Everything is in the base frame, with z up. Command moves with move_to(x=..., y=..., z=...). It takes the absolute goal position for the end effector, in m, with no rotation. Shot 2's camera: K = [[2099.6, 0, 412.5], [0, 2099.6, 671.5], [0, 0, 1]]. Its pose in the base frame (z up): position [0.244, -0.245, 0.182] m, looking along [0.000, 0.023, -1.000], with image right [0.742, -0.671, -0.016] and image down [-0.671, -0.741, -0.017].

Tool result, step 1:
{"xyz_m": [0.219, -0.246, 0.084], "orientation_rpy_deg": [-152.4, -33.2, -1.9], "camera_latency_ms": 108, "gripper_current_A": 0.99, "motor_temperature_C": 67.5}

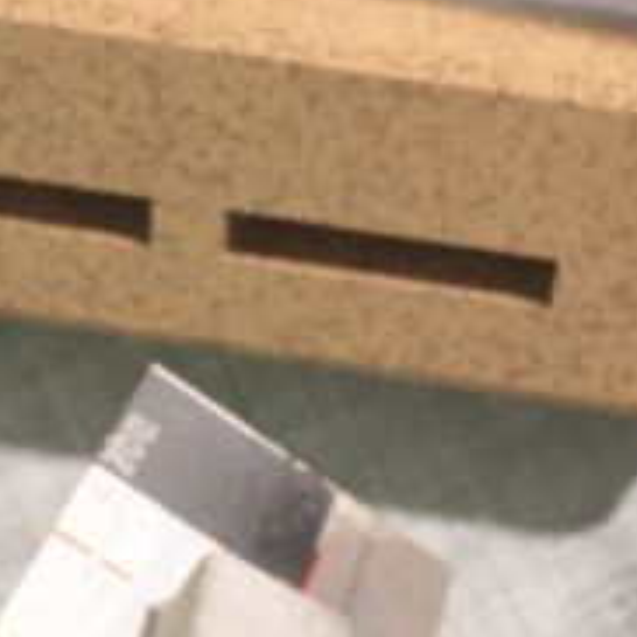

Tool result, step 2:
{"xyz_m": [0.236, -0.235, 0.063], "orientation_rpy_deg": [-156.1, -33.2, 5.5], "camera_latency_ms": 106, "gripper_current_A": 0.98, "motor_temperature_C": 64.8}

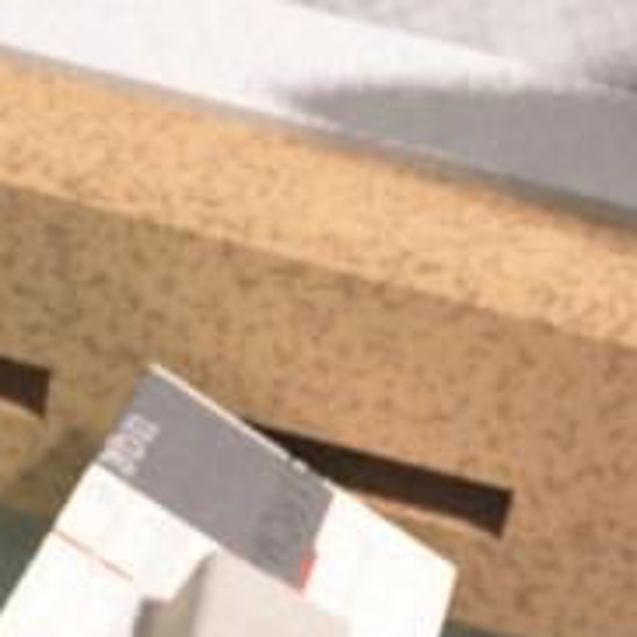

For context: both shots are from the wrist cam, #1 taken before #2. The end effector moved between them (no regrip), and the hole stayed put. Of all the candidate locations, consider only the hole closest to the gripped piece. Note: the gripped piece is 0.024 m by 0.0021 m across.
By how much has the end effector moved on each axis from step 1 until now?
[0.017, 0.011, -0.021]

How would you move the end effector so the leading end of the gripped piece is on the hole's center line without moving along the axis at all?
move_to(x=0.236, y=-0.236, z=0.063)

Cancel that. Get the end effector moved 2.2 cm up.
move_to(x=0.236, y=-0.235, z=0.085)
